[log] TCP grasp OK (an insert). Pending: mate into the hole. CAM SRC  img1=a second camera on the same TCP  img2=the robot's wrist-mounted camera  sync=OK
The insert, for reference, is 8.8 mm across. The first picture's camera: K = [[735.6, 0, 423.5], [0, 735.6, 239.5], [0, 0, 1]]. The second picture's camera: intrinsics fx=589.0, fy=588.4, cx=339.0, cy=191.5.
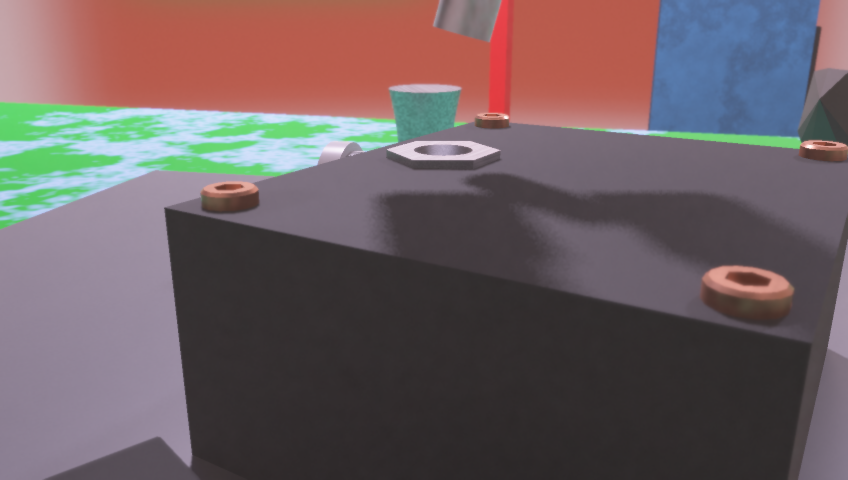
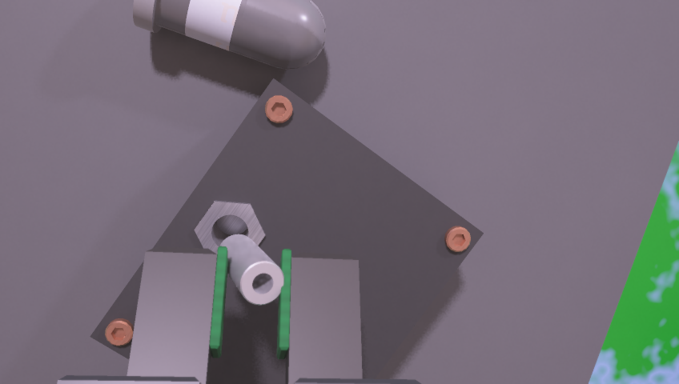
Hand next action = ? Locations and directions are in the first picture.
Tilt the insert's rear end 15.1° left, pivoting on its tip. Shift the insert 3 mm left. Then guide it straight in.
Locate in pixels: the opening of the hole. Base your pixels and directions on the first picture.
[443, 149]
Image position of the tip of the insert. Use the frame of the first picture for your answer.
[461, 34]
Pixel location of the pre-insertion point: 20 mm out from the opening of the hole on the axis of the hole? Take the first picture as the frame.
[444, 17]
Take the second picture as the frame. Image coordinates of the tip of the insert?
[237, 253]
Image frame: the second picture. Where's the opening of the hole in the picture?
[230, 232]
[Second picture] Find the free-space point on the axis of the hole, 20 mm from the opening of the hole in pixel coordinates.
[225, 253]
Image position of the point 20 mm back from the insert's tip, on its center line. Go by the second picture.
[259, 279]
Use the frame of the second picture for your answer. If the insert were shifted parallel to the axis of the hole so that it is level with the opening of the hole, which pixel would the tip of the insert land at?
[240, 235]
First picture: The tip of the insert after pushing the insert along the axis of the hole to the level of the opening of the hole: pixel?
[459, 150]
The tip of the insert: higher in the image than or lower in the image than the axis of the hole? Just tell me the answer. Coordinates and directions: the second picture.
lower
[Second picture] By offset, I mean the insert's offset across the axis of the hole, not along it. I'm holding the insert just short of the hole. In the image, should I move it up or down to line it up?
up
